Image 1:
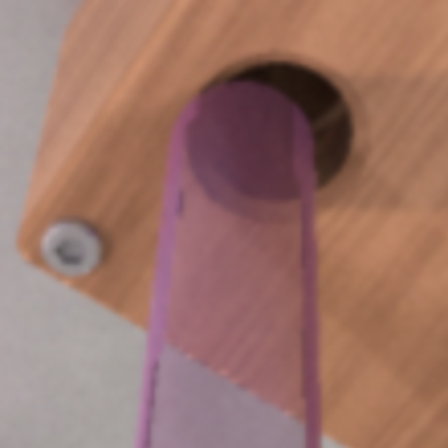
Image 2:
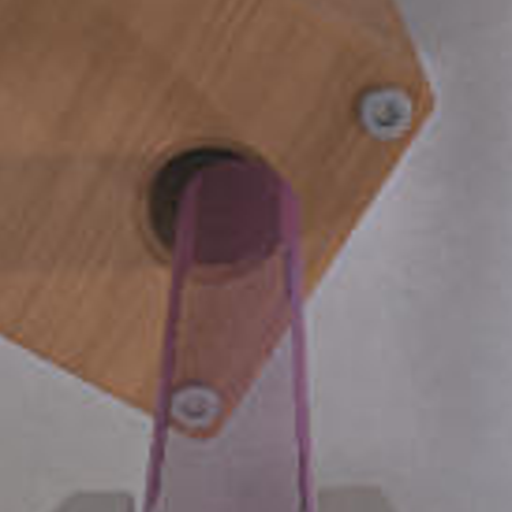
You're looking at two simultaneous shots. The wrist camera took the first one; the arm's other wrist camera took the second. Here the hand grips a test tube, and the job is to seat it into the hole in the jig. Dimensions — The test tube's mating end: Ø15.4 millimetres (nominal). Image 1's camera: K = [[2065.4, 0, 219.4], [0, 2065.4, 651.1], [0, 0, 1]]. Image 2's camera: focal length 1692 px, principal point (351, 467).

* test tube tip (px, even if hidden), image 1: (241, 148)
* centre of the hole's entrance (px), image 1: (278, 140)
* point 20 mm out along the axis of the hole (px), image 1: (275, 228)
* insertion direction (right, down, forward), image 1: [0.03, -0.63, 0.77]
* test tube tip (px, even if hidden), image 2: (239, 213)
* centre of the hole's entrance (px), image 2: (209, 211)
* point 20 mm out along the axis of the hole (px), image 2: (206, 262)
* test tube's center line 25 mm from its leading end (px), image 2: (236, 290)
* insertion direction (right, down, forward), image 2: [-0.05, -0.44, 0.90]
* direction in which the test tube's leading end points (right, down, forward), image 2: [-0.04, -0.49, 0.87]
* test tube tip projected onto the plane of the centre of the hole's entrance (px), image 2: (239, 209)
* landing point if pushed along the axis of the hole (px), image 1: (242, 141)
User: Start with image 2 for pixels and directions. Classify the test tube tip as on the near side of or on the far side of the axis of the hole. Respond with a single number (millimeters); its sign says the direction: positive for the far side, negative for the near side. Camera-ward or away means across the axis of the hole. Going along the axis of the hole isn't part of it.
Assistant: -0.5
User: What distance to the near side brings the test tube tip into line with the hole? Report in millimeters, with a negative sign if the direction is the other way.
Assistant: -0.5
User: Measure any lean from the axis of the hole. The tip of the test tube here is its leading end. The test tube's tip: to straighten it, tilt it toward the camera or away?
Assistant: Away, by 3°.
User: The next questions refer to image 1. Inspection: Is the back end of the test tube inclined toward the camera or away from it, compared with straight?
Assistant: The back end is inclined 3° toward the camera.
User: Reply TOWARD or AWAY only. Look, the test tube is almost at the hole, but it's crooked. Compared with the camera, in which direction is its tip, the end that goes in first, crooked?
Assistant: AWAY
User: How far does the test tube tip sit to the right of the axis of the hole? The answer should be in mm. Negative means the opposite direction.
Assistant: -3.8
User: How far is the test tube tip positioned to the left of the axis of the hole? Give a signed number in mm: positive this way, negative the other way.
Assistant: +3.8
